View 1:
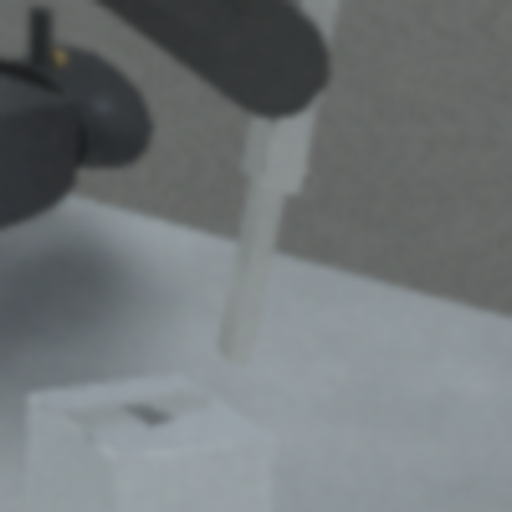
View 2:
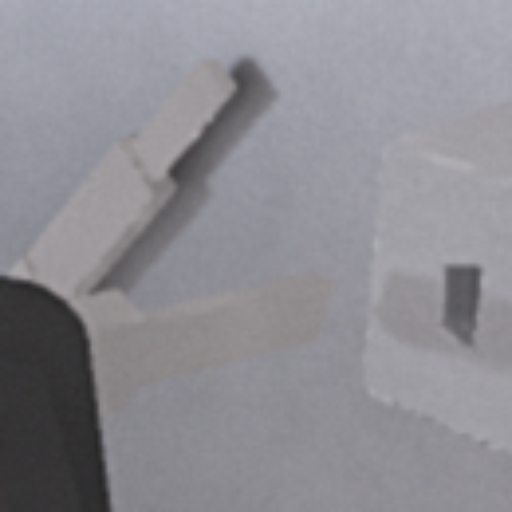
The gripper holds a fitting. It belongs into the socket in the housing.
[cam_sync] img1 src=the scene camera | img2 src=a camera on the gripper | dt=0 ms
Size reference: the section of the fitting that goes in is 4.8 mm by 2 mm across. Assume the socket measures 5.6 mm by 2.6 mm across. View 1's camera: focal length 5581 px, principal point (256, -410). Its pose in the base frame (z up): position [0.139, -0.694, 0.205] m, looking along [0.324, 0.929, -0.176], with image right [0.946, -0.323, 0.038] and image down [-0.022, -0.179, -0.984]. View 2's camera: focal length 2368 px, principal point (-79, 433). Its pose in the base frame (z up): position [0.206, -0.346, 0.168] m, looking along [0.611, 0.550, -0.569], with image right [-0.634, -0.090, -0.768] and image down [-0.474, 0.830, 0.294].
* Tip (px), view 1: (233, 358)
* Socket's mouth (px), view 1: (150, 413)
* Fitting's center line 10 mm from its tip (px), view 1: (257, 242)
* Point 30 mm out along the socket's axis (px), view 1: (162, 62)
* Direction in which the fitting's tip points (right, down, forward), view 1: [-0.20, 0.98, 0.10]
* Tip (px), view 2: (317, 302)
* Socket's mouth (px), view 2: (459, 303)
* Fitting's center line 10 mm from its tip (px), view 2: (190, 333)
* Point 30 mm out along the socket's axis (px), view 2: (110, 446)
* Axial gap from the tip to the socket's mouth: 3.2 mm
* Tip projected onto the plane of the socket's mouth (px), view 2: (350, 289)
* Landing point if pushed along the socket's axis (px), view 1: (232, 394)
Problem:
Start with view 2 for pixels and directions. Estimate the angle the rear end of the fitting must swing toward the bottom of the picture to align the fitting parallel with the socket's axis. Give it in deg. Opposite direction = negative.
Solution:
6
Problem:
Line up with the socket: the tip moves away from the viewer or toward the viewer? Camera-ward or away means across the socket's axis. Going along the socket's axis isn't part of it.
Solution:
Toward
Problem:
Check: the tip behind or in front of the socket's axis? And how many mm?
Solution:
8.2 mm behind
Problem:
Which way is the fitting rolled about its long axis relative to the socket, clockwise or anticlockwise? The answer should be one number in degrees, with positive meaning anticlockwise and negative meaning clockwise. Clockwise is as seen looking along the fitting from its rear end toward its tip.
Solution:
-15
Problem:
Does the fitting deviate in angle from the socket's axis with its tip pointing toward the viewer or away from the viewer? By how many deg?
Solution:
8° toward
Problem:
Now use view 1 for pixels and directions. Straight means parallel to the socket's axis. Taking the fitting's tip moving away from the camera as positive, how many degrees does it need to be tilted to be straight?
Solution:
4°
